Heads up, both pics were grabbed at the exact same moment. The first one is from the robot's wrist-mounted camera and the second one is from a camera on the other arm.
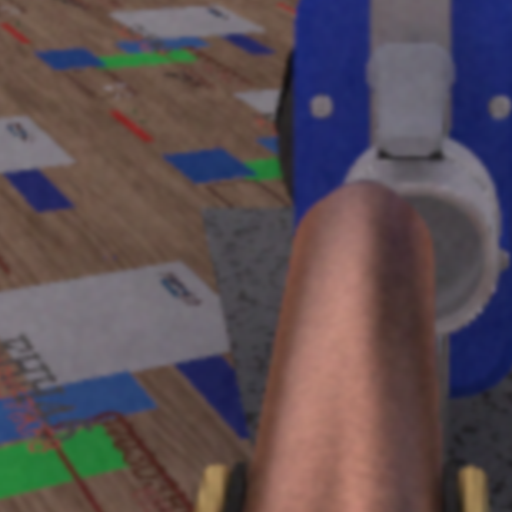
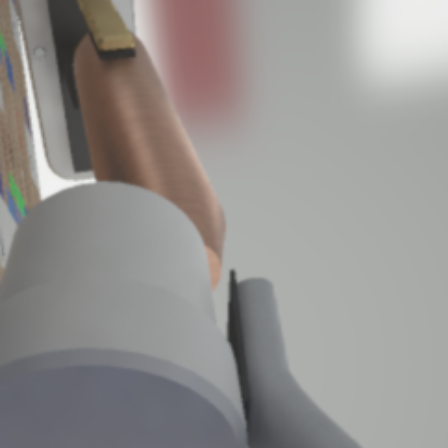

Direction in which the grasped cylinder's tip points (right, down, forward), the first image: [0.02, -0.27, 0.96]
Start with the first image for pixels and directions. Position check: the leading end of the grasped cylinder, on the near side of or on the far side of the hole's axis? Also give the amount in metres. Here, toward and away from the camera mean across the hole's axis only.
0.0103 m to the near side
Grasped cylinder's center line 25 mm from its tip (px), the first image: [360, 287]
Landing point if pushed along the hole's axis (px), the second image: [184, 315]
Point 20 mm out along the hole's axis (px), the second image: [114, 201]
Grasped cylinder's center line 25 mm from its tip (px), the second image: [156, 203]
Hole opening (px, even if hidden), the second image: [110, 270]
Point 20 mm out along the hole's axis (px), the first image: [419, 300]
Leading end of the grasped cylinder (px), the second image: [181, 276]
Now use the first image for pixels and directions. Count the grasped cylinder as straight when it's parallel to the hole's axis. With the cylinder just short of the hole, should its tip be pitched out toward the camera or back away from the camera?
Back away from the camera
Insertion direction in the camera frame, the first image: [0.03, -0.13, 0.99]
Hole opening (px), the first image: [418, 261]
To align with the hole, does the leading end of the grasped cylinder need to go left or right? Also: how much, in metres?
0.0095 m right
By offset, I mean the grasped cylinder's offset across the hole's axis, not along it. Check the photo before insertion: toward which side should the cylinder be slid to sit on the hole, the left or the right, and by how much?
The right, 9.5 mm
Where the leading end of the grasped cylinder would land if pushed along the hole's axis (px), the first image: [367, 202]
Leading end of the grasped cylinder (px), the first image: [365, 218]
